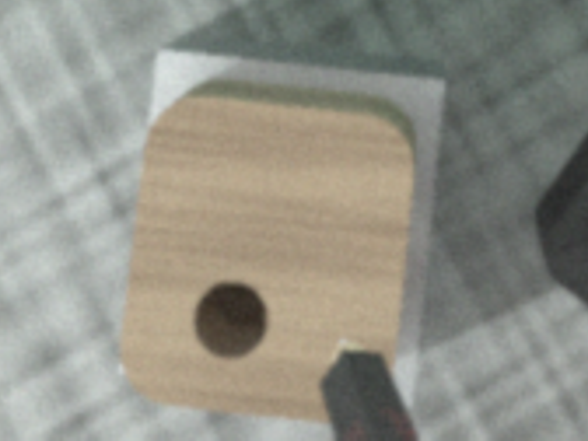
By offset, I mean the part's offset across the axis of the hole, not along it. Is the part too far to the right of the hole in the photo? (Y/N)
Y
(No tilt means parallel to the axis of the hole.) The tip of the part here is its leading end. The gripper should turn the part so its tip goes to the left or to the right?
So the tip goes to the right.
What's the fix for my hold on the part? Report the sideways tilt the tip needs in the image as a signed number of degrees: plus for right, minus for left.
8°
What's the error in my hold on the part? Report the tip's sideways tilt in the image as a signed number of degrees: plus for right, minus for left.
-8°
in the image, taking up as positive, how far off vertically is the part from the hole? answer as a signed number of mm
-0.9 mm
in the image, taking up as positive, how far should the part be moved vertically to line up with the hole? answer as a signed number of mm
+0.9 mm
